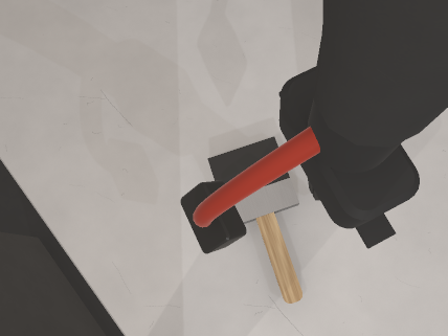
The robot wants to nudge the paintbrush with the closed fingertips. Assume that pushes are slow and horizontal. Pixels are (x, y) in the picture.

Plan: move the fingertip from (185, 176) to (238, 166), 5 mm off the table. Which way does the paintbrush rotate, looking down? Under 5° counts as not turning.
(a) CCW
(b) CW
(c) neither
b

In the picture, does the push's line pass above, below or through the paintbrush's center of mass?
Above it

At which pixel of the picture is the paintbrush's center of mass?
(260, 203)

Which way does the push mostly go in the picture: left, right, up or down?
right
